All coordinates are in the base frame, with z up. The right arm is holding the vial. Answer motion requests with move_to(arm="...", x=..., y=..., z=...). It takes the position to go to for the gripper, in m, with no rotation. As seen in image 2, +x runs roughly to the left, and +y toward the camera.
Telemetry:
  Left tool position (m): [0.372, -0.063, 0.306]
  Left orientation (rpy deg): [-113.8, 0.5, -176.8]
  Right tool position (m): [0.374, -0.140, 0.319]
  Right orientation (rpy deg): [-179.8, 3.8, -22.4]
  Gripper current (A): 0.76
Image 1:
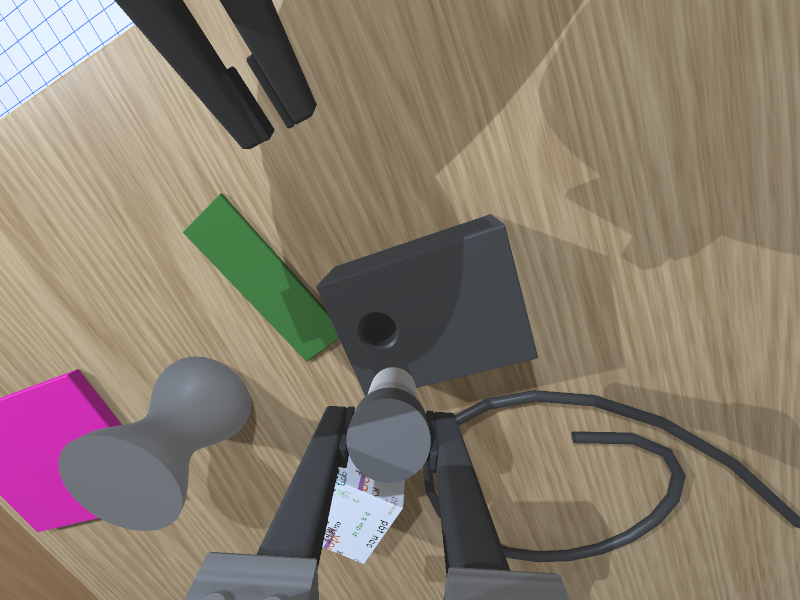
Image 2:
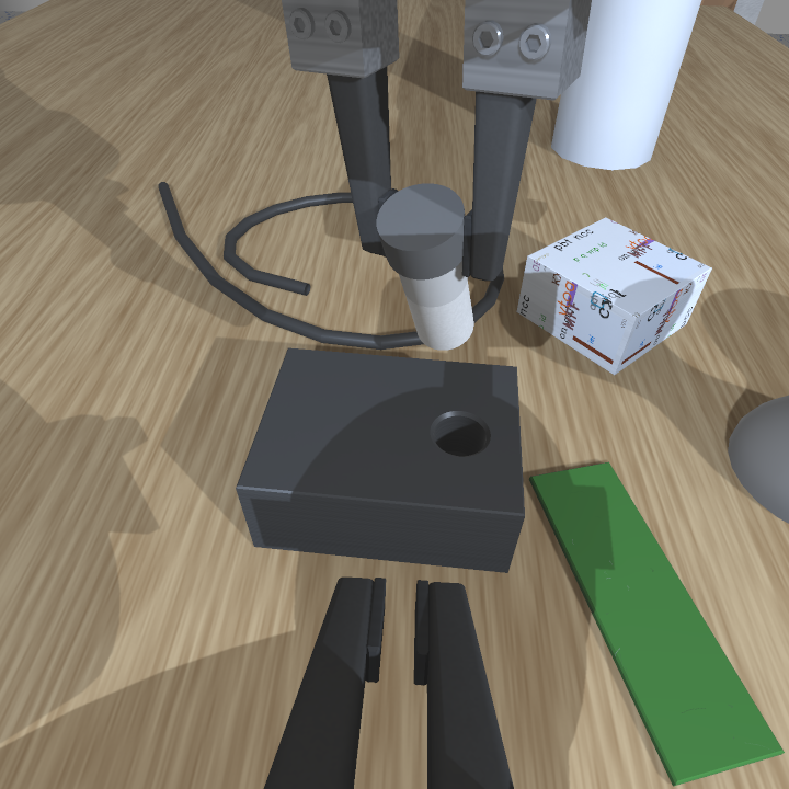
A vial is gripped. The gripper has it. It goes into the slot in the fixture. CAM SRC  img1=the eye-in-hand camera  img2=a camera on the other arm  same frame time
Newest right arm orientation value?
[-179.8, 3.8, -22.4]
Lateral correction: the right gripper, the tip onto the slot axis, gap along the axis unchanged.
move_to(arm="right", x=0.367, y=-0.131, z=0.319)
